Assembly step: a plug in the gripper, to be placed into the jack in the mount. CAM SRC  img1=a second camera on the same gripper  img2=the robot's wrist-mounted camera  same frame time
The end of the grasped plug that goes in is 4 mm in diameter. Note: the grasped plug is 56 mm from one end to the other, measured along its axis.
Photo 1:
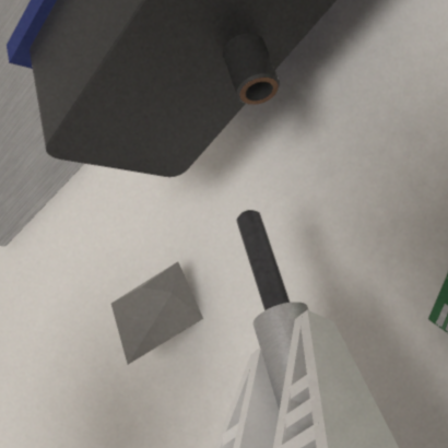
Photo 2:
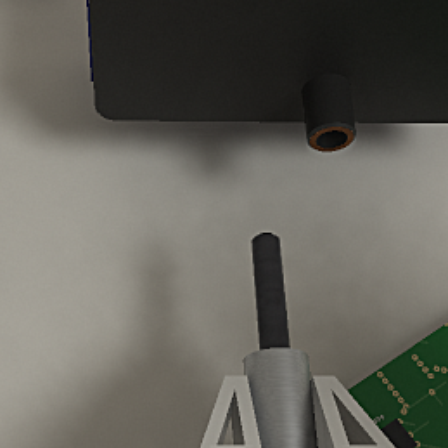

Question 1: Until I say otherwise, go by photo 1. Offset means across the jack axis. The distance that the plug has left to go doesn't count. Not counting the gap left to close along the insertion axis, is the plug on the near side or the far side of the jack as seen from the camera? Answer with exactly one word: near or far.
far

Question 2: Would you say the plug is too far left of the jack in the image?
Yes

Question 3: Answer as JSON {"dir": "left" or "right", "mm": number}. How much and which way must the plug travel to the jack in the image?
{"dir": "right", "mm": 8.1}
